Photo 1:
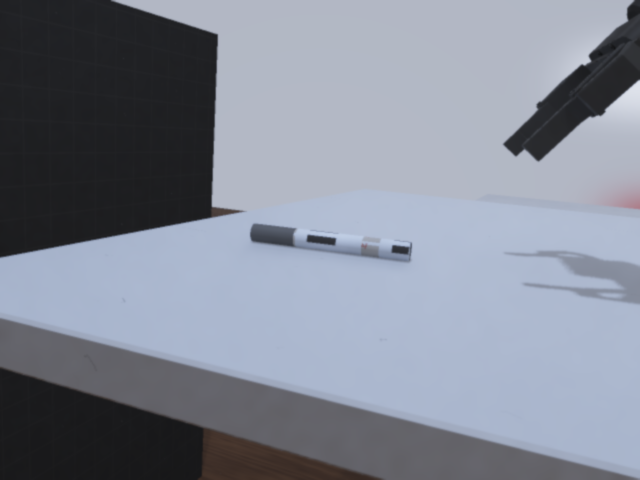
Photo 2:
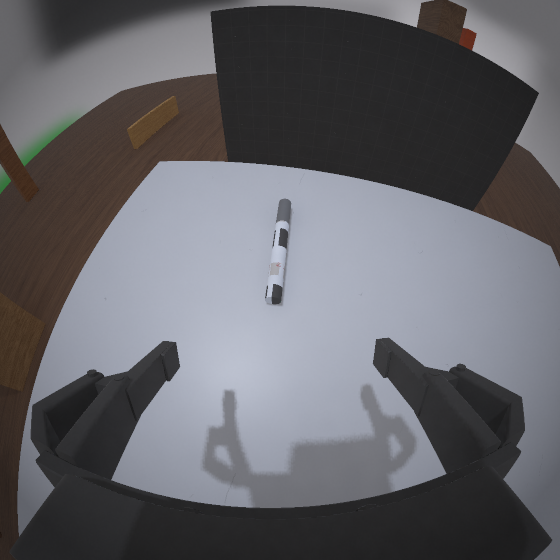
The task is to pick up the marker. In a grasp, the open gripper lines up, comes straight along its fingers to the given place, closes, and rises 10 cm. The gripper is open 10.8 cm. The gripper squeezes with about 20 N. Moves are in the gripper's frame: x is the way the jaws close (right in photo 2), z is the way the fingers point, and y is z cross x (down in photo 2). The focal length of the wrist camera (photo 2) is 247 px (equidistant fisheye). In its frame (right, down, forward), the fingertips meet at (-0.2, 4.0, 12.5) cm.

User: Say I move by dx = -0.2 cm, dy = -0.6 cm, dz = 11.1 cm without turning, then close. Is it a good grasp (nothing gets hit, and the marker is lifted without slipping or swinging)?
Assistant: No.
